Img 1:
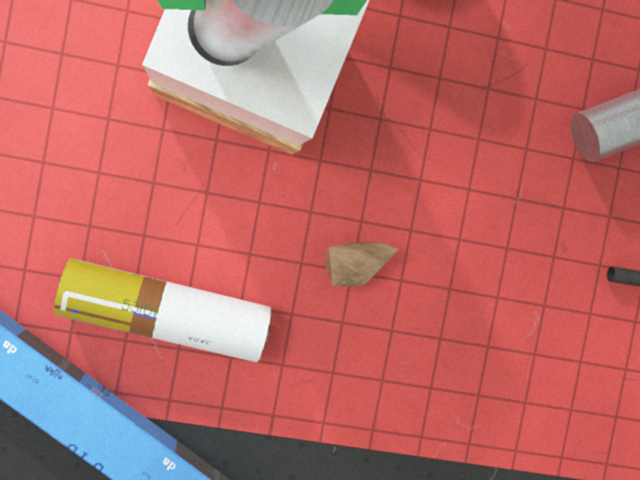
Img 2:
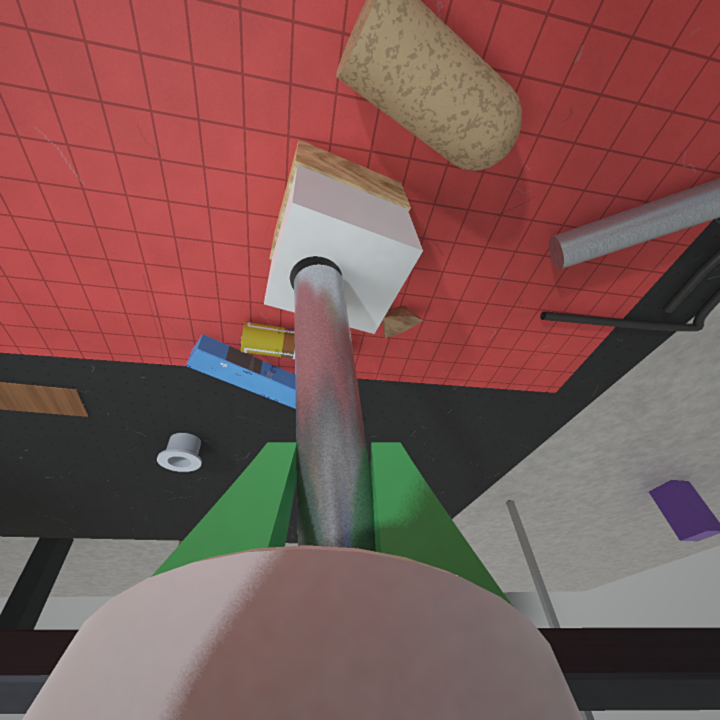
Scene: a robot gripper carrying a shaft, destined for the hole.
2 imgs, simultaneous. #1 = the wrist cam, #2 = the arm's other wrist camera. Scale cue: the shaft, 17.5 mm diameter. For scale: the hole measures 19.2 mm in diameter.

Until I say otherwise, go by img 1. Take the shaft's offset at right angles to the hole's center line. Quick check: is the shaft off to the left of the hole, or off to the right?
It's off to the right.
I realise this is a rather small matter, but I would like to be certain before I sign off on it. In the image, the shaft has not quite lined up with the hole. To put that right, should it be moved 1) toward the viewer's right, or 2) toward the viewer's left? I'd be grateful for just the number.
2
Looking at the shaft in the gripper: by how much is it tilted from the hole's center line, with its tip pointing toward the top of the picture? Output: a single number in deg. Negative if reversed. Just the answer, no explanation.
6
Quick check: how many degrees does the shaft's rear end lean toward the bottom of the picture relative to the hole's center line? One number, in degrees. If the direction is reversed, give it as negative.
6
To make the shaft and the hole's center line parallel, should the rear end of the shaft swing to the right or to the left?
Left
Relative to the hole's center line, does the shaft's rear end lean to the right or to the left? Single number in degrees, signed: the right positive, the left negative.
3
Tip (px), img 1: [229, 25]
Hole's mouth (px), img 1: [226, 27]
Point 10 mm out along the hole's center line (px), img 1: [226, 19]
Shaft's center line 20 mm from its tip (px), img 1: [236, 16]
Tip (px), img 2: [318, 285]
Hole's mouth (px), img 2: [316, 280]
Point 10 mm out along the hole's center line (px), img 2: [316, 296]
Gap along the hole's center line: 3.1 mm
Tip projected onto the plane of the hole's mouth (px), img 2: [318, 280]
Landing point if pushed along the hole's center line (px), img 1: [229, 27]
